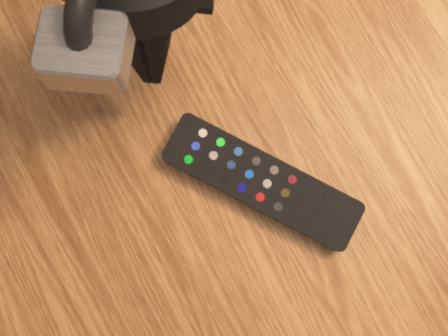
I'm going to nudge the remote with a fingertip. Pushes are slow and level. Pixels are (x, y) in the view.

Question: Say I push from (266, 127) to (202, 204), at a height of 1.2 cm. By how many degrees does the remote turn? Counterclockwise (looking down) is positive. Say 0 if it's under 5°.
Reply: 38
